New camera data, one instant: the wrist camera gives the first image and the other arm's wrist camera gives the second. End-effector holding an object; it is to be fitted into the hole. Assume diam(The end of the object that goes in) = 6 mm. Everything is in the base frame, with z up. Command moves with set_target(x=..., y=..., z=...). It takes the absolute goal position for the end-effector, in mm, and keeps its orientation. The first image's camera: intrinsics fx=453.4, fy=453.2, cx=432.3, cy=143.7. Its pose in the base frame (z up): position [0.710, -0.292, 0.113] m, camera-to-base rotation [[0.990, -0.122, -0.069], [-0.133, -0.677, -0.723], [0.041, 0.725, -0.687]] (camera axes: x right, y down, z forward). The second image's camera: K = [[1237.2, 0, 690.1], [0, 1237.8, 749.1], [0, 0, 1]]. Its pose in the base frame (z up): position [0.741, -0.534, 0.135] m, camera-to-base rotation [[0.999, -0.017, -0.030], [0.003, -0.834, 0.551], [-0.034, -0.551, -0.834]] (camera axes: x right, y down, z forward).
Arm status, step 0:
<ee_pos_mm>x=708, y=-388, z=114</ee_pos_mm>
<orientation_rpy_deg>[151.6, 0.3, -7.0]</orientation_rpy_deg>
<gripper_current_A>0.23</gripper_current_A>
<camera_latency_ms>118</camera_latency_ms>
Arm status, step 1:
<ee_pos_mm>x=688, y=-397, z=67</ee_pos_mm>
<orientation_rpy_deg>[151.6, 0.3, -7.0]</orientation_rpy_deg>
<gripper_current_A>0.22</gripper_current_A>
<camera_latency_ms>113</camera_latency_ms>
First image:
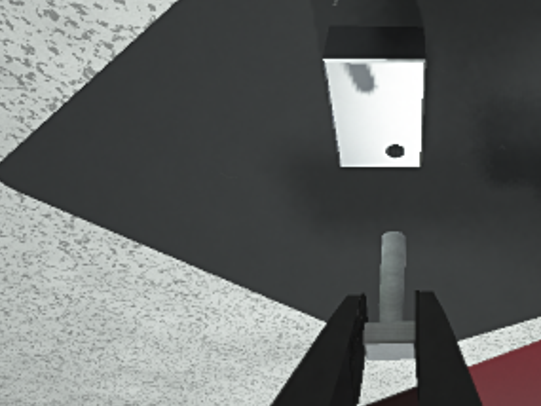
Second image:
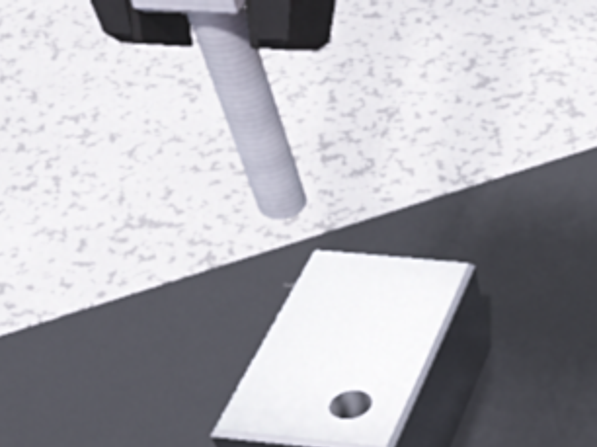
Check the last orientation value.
[151.6, 0.3, -7.0]
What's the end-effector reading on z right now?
67
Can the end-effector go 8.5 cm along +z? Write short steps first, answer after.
Now at x=688, y=-397, z=67
Move by x=0, y=0, z=85
x: 688 + 0 = 688
y: -397 + 0 = -397
z: 67 + 85 = 152
Answer: set_target(x=688, y=-397, z=152)
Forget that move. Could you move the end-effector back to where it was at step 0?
set_target(x=708, y=-388, z=114)
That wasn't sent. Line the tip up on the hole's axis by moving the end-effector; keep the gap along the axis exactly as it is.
set_target(x=688, y=-397, z=67)
